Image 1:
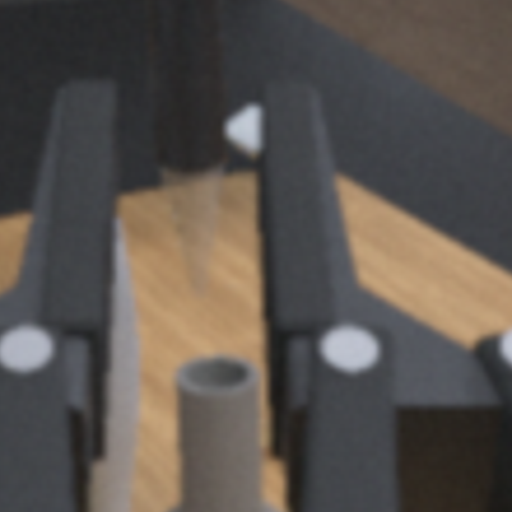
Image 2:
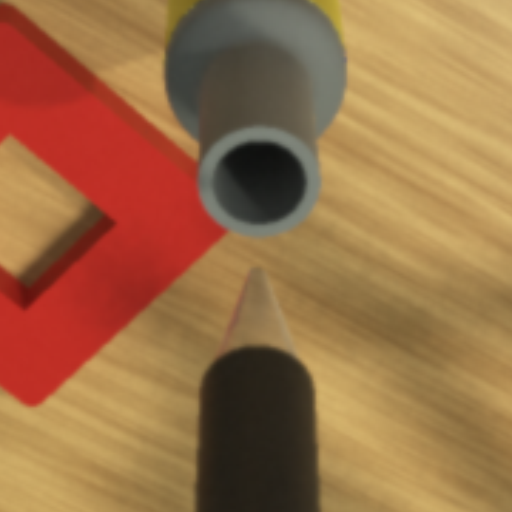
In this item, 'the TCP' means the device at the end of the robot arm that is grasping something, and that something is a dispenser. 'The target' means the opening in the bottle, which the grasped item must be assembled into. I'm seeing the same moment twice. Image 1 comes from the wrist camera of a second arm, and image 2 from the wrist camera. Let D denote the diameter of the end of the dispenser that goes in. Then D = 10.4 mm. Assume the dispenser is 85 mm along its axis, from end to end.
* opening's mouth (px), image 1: (217, 373)
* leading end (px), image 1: (199, 296)
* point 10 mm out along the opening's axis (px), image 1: (215, 317)
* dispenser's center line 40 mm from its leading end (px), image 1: (187, 61)
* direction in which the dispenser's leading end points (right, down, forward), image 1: [0.05, 0.98, 0.17]
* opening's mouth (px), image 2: (259, 182)
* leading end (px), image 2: (257, 275)
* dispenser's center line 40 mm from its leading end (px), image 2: (257, 488)
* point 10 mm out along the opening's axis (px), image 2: (260, 223)
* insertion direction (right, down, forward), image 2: [-0.01, -0.52, 0.85]
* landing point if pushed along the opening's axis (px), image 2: (255, 211)
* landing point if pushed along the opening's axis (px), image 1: (203, 382)
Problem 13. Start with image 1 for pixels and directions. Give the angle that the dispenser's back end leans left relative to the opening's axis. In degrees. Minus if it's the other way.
1
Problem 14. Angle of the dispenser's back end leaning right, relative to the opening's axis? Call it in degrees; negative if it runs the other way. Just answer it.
-1
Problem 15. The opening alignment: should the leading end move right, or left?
right
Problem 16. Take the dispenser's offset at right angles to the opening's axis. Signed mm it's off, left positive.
2.4 mm
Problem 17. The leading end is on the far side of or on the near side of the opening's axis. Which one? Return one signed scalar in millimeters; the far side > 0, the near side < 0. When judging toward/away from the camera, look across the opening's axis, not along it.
-2.8
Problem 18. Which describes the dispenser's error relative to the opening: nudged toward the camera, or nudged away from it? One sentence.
It's nudged toward the camera.
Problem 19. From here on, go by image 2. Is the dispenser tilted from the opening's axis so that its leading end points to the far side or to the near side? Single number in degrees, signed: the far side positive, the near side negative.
-1
